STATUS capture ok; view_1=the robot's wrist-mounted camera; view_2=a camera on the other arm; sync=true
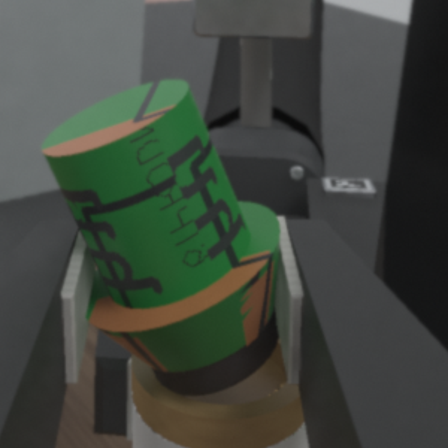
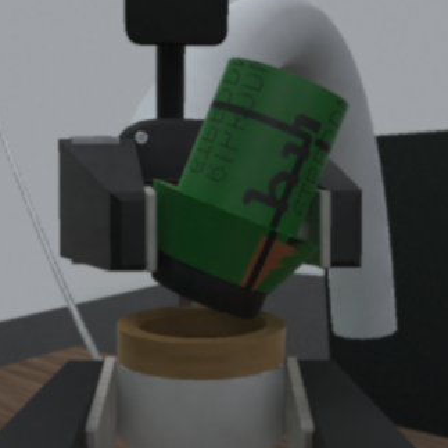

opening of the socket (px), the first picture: [222, 356]
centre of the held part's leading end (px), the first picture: [219, 349]
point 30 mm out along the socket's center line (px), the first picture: [223, 219]
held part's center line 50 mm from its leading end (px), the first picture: [118, 122]
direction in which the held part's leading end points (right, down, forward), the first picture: [0.38, 0.90, 0.20]
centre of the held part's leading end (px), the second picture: [202, 296]
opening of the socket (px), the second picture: [201, 322]
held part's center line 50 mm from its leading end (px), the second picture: [285, 89]
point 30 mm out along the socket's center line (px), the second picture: [201, 185]
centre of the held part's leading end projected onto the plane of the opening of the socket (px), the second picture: [202, 317]
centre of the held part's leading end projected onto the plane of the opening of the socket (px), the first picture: [218, 370]
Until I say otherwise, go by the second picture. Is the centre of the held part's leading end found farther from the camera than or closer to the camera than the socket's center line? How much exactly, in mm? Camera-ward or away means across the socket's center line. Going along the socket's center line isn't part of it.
farther, 4.7 mm
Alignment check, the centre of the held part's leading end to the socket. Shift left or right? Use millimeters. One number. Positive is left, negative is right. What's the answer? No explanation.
0.4
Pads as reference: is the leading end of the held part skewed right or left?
left
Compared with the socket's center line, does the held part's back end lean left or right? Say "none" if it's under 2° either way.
right
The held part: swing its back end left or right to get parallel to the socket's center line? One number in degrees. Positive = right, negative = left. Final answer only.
-22
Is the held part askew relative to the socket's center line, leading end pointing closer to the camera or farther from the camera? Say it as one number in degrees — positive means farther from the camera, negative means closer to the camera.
-2
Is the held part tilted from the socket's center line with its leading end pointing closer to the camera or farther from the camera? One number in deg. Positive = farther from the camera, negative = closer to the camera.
-2
